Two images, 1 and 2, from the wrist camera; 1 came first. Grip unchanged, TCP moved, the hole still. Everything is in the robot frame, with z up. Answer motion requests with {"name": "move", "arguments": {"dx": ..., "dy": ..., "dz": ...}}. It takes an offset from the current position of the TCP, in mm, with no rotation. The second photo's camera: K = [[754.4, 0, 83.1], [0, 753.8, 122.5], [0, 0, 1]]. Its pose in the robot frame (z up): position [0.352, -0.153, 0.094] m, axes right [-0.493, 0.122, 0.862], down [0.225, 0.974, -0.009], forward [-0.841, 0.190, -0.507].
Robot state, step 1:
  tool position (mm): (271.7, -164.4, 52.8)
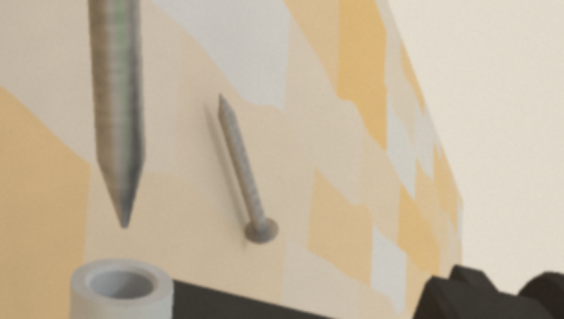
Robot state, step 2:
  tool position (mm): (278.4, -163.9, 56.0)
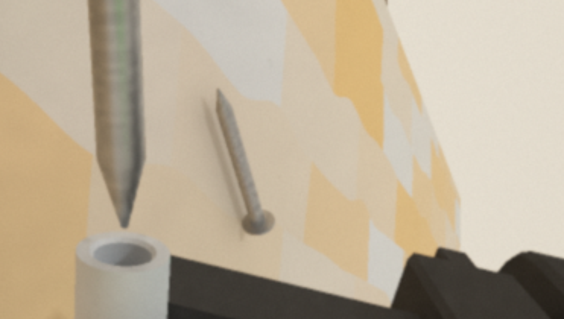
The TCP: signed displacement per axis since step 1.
(6.7, 0.5, 3.2)
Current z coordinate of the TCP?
56.0 mm
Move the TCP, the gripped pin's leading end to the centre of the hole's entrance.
{"name": "move", "arguments": {"dx": 0.1, "dy": 3.0, "dz": -0.5}}
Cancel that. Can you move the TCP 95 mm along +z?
{"name": "move", "arguments": {"dx": 0.0, "dy": 0.0, "dz": 95.0}}
